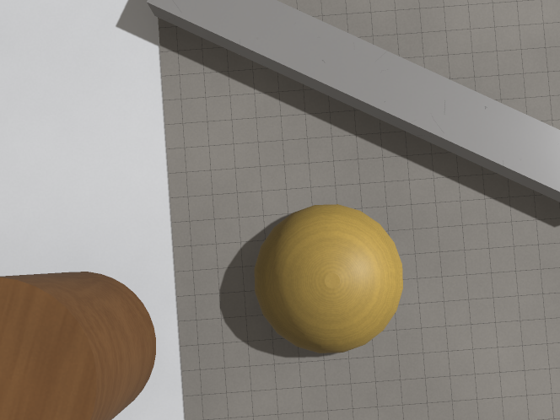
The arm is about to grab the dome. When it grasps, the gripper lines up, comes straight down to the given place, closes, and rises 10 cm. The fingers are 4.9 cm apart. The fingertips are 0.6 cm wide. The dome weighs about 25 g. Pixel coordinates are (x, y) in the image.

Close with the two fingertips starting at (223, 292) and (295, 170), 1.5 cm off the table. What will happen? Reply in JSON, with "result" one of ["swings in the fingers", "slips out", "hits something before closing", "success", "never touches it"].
{"result": "never touches it"}
